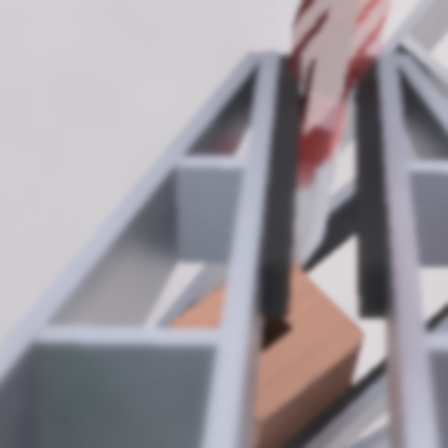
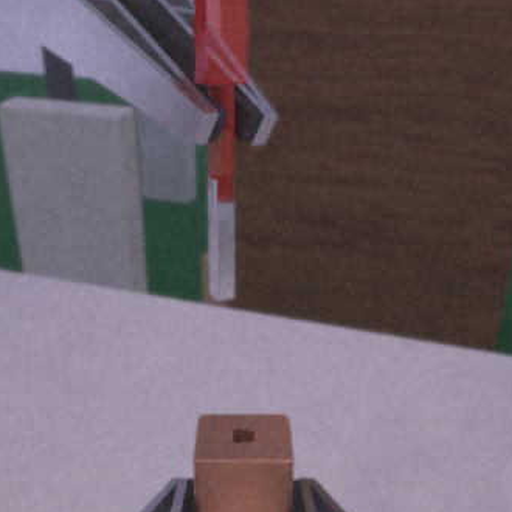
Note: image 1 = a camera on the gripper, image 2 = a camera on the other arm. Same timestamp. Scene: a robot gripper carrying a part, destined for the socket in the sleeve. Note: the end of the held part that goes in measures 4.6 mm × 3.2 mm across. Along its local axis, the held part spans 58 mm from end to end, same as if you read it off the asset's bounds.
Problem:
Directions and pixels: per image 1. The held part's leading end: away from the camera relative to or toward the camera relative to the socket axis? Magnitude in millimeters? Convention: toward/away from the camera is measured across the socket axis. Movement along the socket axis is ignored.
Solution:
Toward, 3 mm
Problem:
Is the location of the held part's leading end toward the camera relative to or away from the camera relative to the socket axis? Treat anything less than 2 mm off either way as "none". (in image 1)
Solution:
Toward
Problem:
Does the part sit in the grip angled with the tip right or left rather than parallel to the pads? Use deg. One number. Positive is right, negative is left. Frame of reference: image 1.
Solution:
-5.7
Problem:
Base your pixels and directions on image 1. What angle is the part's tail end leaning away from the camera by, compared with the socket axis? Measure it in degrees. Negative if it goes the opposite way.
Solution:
0.0
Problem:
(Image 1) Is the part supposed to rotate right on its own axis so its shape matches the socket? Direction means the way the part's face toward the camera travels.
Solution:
No
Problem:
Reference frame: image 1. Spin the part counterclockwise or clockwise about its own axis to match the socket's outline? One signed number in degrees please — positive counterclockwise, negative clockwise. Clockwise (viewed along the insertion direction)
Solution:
-16.5
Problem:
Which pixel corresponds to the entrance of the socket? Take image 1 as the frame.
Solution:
(267, 329)
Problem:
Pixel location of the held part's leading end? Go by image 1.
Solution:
(299, 245)
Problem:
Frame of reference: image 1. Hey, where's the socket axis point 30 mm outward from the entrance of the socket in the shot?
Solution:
(292, 183)
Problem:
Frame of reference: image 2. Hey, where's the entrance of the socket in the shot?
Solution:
(243, 435)
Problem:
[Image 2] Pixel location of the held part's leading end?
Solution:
(222, 296)
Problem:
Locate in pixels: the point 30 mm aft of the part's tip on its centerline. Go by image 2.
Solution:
(220, 88)
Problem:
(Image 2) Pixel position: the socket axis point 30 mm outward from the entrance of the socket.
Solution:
(244, 258)
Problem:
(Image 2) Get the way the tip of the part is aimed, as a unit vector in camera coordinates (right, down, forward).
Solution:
[0.01, 0.90, 0.44]
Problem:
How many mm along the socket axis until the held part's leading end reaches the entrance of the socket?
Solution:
24 mm
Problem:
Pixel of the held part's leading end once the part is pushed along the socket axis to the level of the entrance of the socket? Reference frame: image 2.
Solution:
(223, 432)
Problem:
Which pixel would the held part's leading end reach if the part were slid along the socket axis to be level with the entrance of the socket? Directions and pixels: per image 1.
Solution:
(278, 357)
